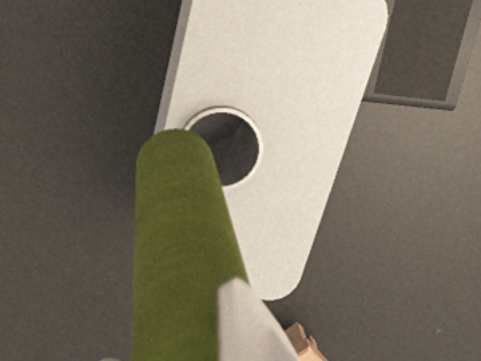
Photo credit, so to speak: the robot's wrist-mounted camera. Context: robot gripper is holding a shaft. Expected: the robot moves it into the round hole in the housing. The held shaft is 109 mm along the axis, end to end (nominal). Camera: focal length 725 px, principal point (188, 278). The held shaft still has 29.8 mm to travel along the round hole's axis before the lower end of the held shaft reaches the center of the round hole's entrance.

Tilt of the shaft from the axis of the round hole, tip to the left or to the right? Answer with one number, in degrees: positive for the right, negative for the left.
-1
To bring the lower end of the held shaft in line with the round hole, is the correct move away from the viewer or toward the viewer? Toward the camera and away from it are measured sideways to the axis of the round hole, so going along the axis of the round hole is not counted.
Away
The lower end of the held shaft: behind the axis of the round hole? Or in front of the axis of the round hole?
In front
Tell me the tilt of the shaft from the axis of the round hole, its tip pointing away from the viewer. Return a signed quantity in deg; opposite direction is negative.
1
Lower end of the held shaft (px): (175, 167)
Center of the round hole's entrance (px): (220, 150)
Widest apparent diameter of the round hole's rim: 77 px
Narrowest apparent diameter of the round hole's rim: 74 px
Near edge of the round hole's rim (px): (215, 112)
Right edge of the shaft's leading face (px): (214, 161)
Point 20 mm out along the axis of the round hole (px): (225, 171)
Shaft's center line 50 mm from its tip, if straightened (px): (179, 241)
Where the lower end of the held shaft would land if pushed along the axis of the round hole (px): (173, 136)
